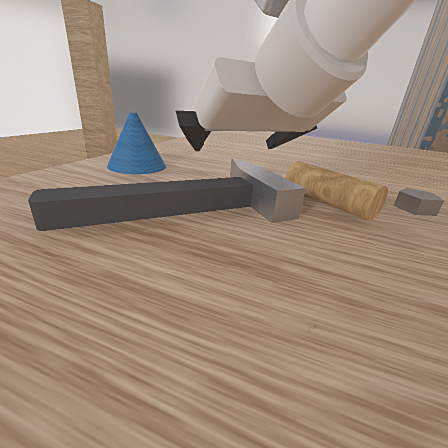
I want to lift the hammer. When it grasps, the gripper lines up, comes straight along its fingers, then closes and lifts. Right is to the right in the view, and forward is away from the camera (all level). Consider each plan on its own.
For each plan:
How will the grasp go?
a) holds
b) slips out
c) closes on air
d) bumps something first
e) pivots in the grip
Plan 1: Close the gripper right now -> c
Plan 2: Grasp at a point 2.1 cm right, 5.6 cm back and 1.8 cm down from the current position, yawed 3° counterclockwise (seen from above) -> a
